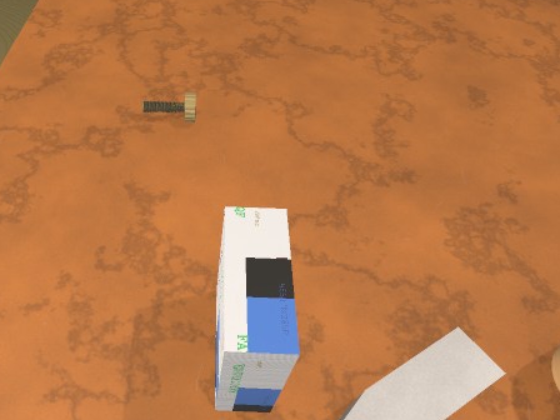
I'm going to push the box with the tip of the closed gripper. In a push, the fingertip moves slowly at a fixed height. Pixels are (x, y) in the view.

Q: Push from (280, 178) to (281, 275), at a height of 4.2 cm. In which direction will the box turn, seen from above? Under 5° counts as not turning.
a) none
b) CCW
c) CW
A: c

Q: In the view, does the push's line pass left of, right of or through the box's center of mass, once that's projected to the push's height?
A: Right of it

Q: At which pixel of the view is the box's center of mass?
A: (248, 314)

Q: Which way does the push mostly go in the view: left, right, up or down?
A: down
